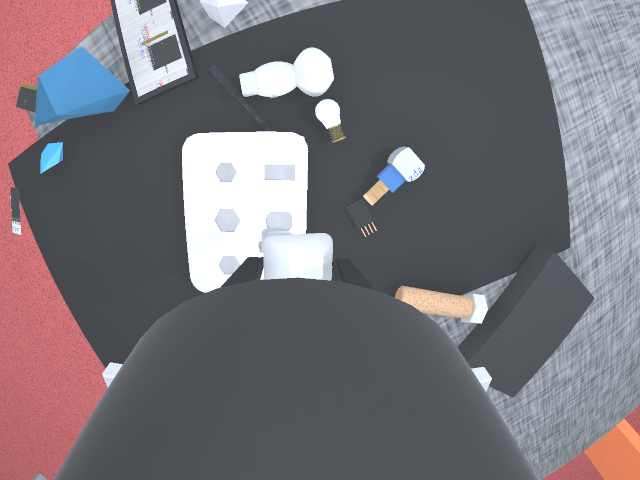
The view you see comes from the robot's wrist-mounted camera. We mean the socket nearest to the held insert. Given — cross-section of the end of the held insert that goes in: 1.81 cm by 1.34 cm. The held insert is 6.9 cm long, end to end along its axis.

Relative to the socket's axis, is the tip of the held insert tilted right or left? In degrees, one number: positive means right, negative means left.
-17

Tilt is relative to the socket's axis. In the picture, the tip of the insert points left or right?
left

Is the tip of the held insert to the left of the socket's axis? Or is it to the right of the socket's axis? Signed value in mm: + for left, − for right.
0

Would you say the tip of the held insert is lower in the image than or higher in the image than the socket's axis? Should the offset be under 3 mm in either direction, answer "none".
none

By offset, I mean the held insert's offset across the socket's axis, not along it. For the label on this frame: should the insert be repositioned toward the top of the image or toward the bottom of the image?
Bottom
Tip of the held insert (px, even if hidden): (274, 237)

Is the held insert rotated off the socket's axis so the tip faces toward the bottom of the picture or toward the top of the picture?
Down

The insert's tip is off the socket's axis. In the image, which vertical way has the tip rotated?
Down
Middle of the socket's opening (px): (279, 221)
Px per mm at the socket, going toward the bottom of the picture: 1.2
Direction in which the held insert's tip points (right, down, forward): [-0.33, -0.22, 0.92]
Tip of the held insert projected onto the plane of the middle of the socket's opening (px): (278, 219)
